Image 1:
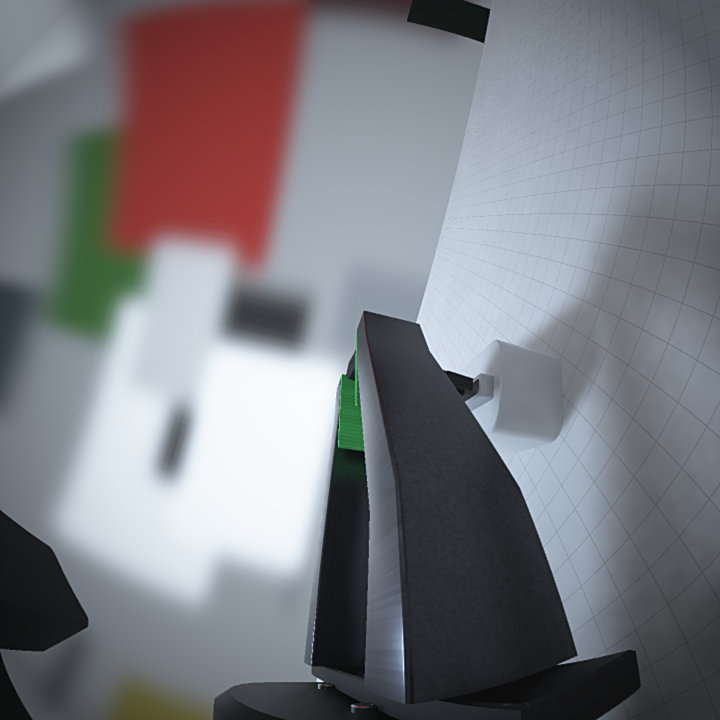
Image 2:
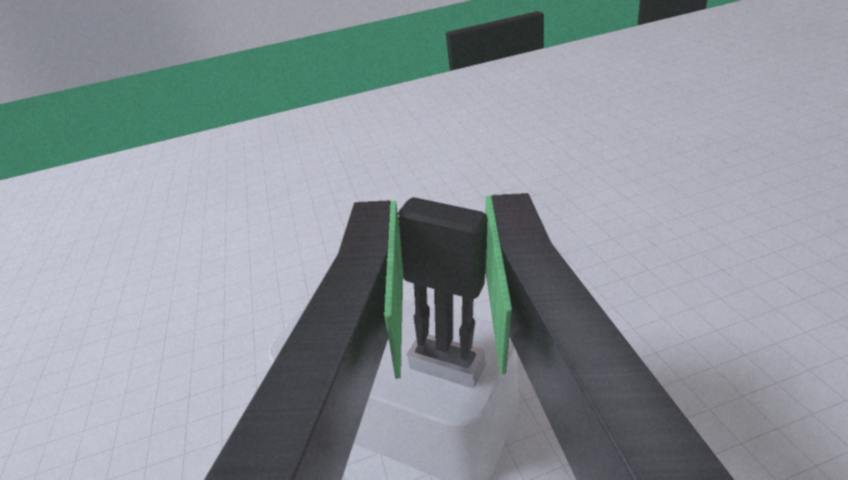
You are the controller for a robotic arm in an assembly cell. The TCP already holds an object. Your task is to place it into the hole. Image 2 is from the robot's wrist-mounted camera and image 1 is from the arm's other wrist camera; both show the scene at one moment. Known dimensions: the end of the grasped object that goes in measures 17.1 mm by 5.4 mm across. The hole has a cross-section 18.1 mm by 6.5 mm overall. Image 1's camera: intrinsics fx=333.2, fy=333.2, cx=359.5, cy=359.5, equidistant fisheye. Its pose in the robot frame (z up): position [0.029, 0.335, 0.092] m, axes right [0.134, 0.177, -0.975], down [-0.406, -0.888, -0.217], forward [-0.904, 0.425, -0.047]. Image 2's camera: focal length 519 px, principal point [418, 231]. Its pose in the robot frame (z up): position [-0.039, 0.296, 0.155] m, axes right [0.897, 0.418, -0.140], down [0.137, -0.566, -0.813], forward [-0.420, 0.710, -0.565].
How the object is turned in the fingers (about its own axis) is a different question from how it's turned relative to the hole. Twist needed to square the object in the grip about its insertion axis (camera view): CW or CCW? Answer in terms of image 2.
CCW

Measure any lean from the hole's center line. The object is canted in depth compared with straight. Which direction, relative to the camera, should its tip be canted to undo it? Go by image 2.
Toward the camera

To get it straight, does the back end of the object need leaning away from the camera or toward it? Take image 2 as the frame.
Away from the camera

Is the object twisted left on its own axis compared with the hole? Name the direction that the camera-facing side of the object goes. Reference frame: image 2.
no

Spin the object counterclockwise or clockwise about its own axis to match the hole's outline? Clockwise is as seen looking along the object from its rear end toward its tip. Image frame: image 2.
clockwise

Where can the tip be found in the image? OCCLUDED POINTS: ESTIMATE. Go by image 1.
[463, 390]

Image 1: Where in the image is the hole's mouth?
[469, 392]

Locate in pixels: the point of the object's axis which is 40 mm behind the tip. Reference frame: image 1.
[373, 365]

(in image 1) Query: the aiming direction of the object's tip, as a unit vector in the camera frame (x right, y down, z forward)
[0.95, 0.26, 0.15]

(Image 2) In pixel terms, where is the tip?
[444, 345]

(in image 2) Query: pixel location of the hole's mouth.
[445, 352]

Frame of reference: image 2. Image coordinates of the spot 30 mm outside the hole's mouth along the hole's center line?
[432, 275]

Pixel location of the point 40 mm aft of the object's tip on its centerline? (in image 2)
[443, 238]

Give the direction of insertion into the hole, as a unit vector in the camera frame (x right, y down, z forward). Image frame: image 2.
[0.14, 0.81, 0.57]

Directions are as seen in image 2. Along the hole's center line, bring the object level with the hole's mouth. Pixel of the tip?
[445, 352]

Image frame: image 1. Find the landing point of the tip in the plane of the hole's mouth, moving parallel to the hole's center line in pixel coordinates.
[469, 391]

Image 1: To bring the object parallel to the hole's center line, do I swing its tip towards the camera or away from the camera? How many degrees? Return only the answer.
towards, 6°

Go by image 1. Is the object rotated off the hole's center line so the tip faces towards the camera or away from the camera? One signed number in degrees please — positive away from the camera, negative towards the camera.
6

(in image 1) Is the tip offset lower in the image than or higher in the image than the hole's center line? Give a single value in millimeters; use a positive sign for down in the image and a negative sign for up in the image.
-0.2
